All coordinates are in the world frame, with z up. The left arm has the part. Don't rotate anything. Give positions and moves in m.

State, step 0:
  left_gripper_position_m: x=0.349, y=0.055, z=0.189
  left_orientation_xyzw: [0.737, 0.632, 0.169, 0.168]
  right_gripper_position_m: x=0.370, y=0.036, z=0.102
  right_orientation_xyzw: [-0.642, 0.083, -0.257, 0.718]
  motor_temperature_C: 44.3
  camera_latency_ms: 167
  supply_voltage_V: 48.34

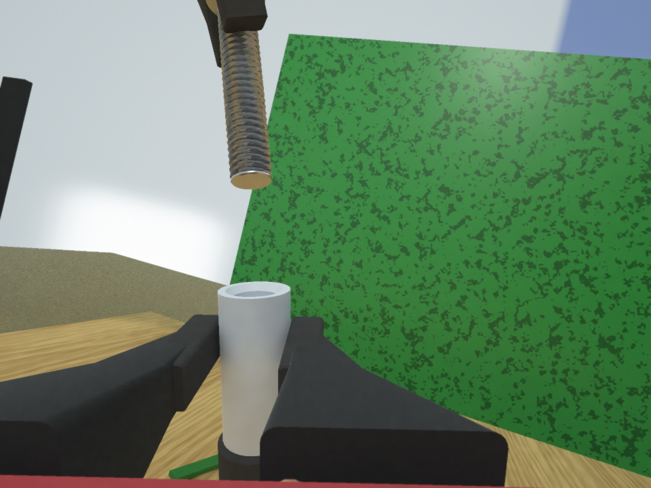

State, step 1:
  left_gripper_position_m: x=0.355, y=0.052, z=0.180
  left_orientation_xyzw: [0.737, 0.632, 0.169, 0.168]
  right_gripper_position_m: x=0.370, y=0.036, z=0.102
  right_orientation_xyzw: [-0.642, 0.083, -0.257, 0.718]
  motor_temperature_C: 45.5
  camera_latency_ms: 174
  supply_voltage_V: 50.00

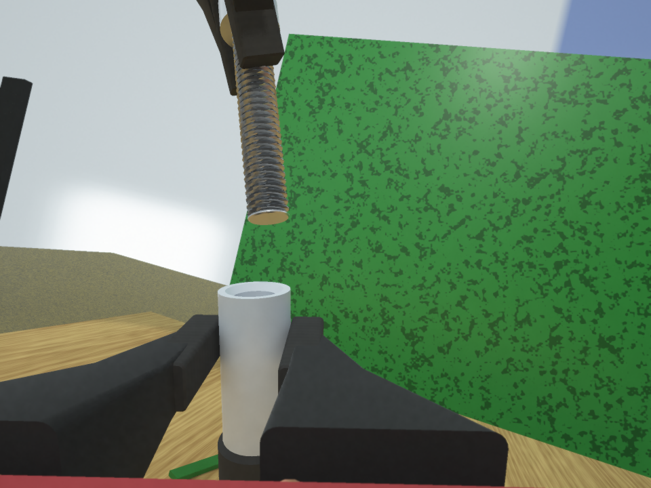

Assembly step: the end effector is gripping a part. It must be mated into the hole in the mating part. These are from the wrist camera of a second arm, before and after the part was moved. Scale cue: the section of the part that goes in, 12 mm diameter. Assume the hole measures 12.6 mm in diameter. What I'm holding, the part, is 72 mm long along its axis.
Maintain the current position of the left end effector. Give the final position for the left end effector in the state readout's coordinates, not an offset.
x=0.355, y=0.052, z=0.180
